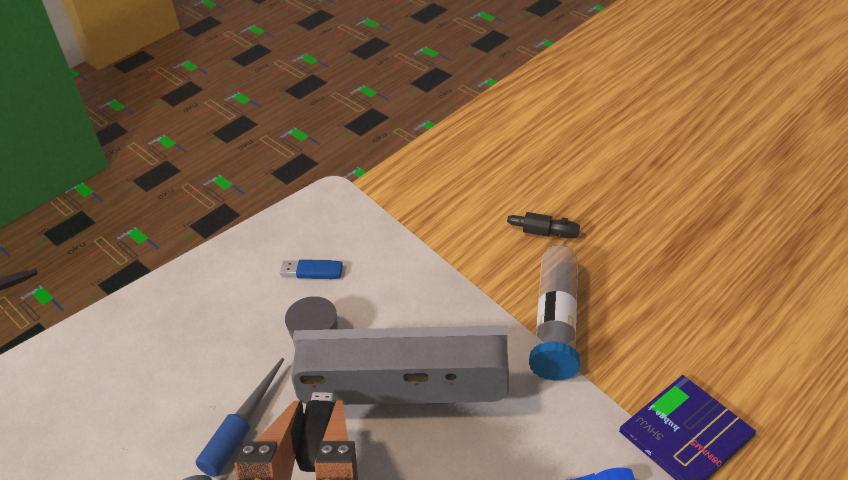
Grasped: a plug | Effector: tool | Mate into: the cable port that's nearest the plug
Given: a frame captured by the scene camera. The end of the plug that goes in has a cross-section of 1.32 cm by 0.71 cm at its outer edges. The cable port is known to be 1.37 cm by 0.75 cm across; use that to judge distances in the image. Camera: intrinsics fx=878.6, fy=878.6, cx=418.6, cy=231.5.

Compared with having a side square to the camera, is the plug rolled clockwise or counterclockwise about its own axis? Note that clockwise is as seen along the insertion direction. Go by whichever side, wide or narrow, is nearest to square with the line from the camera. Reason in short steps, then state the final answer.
Across its tip, its midline runs from [312, 395] to [335, 396]
Square to the camera, that would run from [312, 393] to [335, 397]
So it's rolled about 14° counterclockwise
Answer: Counterclockwise
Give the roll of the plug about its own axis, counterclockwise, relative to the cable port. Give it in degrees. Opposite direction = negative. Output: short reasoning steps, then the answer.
Across its tip, its midline runs from [312, 395] to [335, 396]
Matched to the cable port, that would run from [312, 395] to [335, 396]
So it's rolled about 0°
Answer: 0
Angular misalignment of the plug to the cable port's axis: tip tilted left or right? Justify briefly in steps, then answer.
Tip at [323, 395]
30 mm back along its center line: [314, 441]
If it were straight, that would be at [318, 441]
The difference has a component of 3.8 px left
At about 1.82 px/mm, that's 3.8 / 1.82 = 2.1 mm
Its back end leans asin(2.1 / 30) = 4° that way, so its tip points right
Answer: Right
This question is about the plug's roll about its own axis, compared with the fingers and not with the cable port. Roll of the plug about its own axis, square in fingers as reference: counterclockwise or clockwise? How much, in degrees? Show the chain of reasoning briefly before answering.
Across its tip, its midline runs from [312, 395] to [335, 396]
Square in the fingers, that would run from [312, 395] to [335, 396]
So it's rolled about 0°
Answer: 0°
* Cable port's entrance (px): [312, 379]
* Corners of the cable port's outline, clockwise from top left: [299, 375], [322, 375], [324, 383], [301, 383]
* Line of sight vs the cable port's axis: 55°
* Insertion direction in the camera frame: [0.02, -0.70, 0.71]
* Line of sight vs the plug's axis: 56°
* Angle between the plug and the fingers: 21°
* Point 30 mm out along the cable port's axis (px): [306, 424]
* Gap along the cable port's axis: 9.0 mm
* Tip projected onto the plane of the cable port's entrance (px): [325, 382]
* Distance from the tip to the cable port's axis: 8.0 mm
